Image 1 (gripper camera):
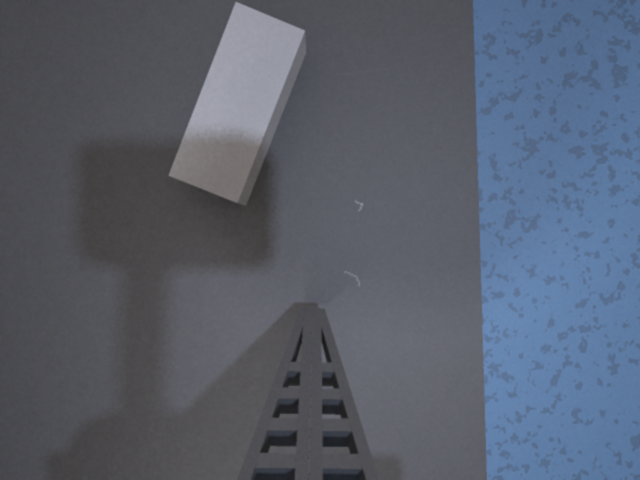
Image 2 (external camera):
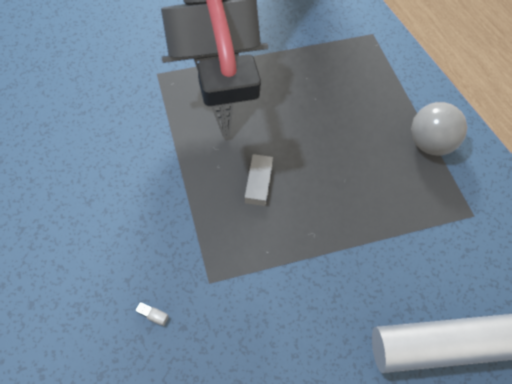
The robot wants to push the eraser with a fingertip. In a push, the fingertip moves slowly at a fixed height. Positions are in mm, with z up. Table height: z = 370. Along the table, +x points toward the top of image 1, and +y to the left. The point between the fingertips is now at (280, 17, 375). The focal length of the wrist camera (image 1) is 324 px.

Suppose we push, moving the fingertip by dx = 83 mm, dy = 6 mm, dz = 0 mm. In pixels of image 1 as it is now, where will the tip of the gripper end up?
(293, 61)

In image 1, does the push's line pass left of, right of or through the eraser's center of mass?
Right of it

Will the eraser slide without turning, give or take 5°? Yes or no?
No
